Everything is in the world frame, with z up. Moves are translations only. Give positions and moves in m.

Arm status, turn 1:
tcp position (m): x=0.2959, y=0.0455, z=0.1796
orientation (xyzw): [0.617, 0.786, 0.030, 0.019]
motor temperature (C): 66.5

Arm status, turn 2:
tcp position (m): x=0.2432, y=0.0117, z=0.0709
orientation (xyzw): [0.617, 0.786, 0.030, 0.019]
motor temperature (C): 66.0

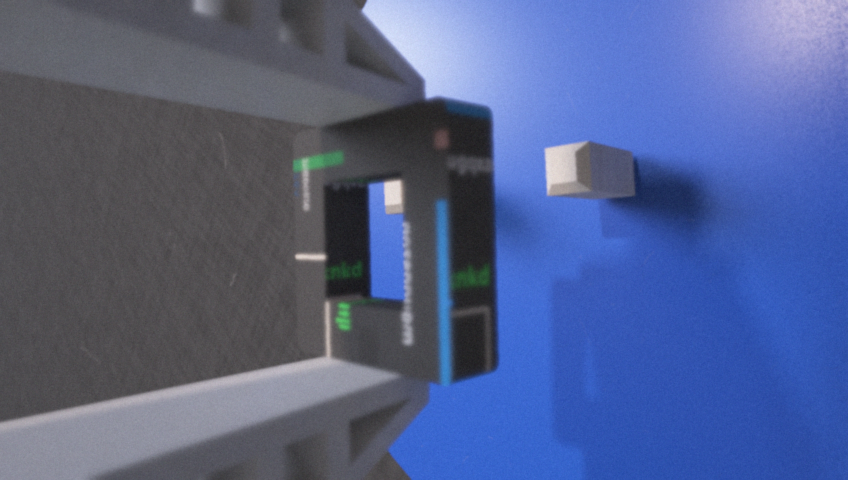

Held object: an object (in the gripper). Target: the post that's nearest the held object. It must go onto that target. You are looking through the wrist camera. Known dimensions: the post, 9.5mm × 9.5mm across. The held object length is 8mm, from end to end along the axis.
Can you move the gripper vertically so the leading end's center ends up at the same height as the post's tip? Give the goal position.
x=0.2432, y=0.0117, z=0.0303
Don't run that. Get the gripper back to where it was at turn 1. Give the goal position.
x=0.2959, y=0.0455, z=0.1796
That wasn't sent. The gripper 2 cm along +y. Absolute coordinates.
x=0.2432, y=0.0317, z=0.0709
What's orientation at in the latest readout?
[0.617, 0.786, 0.030, 0.019]
